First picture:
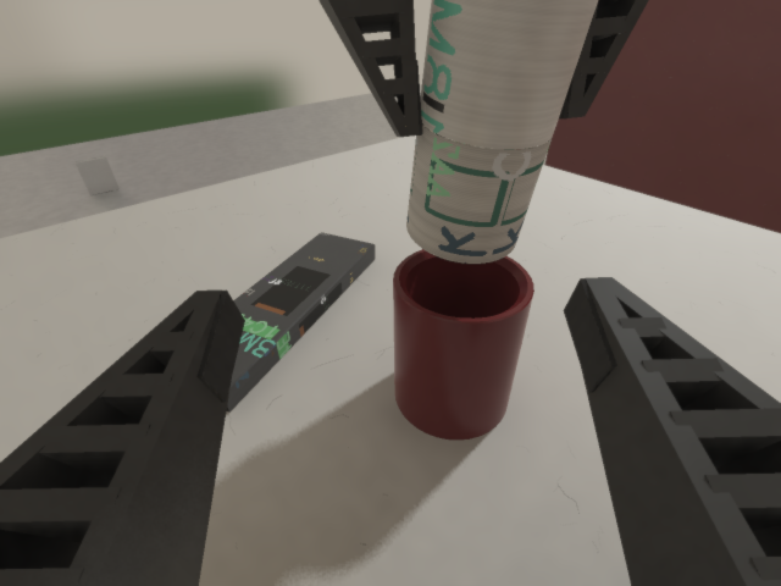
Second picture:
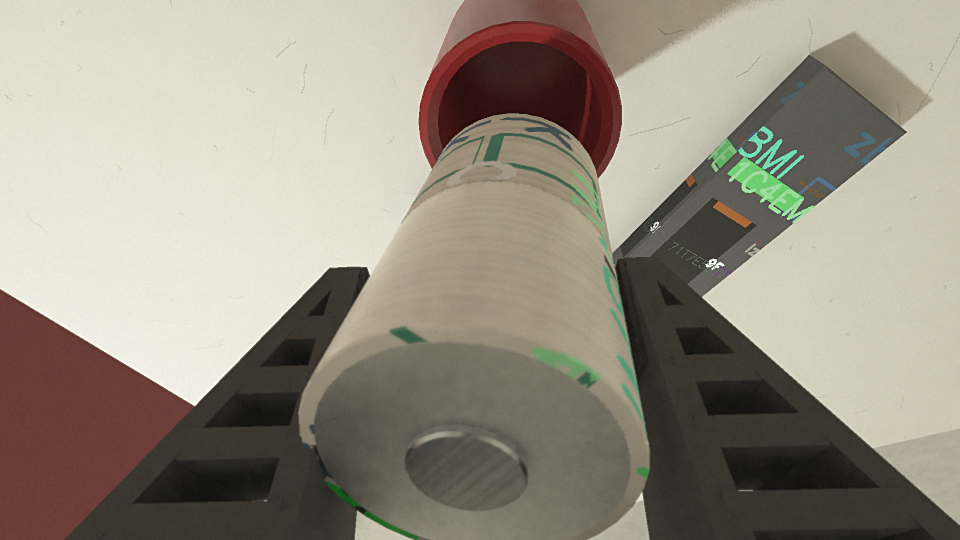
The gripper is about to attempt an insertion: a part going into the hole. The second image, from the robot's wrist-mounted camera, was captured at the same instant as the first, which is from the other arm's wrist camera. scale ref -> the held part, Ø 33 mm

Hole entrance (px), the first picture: [462, 277]
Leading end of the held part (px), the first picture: [461, 230]
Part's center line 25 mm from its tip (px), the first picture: [478, 149]
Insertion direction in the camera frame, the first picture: [0.01, 0.81, 0.58]
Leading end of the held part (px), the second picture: [513, 197]
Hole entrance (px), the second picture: [518, 131]
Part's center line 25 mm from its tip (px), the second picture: [502, 263]
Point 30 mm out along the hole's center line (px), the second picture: [519, 211]
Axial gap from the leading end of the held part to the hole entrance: 11.4 mm
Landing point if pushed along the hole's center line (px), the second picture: [514, 169]
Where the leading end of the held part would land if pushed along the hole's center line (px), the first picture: [457, 262]

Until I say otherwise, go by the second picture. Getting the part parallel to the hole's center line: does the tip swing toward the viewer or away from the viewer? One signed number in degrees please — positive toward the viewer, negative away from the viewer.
7

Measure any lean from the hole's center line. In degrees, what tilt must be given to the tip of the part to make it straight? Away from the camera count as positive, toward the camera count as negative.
-7°

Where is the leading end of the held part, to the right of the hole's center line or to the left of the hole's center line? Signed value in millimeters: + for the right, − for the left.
-1.0

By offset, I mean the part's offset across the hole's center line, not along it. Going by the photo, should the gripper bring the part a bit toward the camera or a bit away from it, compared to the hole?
A bit toward the camera, 8.6 mm.

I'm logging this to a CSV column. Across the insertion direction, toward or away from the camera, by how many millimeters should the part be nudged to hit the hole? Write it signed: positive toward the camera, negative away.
8.6

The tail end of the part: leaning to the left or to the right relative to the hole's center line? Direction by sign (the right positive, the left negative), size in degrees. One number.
-4

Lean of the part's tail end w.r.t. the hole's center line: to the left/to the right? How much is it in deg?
Left, 4°

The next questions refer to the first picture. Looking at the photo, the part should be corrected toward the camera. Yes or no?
Yes

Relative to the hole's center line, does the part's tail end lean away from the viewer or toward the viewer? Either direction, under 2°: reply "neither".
Toward
